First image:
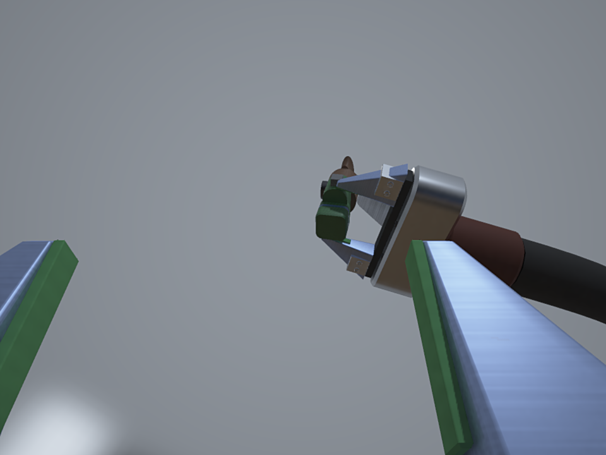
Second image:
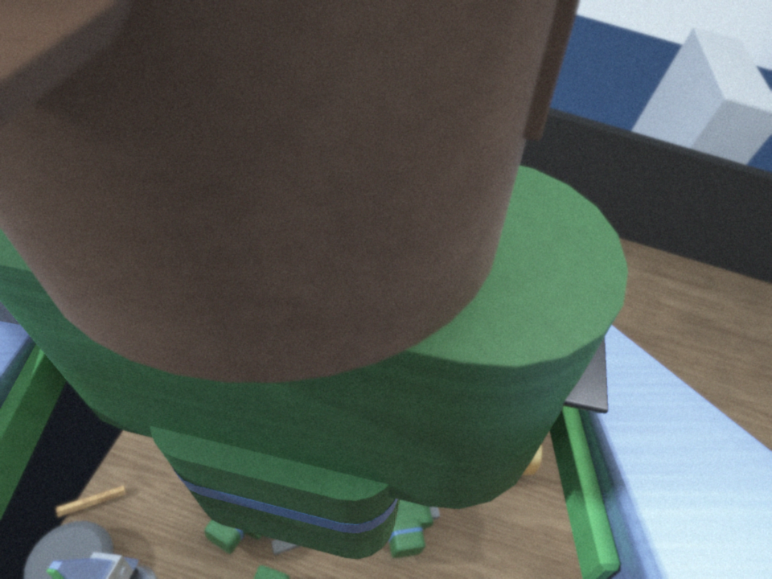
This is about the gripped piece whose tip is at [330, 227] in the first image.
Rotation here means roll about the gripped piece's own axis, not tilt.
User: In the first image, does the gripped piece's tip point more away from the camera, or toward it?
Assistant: toward

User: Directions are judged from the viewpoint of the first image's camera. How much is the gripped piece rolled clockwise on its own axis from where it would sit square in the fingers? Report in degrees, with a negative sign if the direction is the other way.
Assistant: -13

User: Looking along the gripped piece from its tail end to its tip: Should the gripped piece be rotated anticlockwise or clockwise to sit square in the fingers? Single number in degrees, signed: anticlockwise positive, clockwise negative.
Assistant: 13

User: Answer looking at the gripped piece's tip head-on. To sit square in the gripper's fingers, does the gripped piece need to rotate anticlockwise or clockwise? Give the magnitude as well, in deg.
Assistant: 13° clockwise

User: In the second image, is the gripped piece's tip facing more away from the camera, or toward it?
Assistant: away
